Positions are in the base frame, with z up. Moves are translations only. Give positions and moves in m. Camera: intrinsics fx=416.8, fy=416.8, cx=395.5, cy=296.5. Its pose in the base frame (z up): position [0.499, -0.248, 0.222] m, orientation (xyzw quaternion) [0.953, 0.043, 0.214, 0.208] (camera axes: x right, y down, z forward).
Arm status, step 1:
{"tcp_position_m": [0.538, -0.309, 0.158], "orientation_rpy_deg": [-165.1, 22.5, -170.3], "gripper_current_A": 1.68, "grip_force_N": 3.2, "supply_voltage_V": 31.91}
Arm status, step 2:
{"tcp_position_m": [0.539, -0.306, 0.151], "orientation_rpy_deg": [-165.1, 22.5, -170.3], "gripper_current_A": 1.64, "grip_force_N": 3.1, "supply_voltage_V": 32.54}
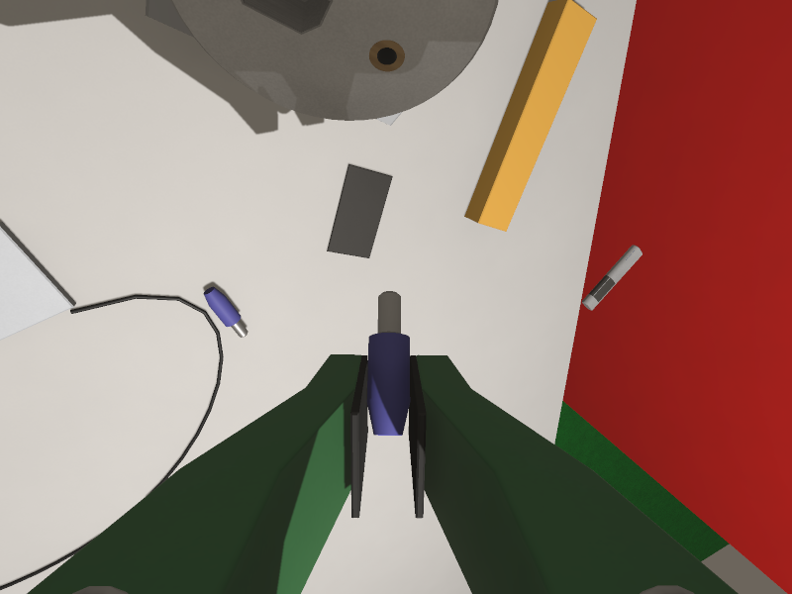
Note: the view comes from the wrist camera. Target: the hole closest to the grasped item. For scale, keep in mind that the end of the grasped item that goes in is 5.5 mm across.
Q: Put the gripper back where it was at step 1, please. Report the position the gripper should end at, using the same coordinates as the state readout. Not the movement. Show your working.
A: Now at [0.539, -0.306, 0.151]
Move by [-0.001, -0.003, 0.007]
x: 0.539 - 0.001 = 0.538
y: -0.306 - 0.003 = -0.309
z: 0.151 + 0.007 = 0.158
Final answer: [0.538, -0.309, 0.158]

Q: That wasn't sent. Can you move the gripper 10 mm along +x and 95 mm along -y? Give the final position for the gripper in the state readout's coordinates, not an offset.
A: [0.549, -0.401, 0.151]
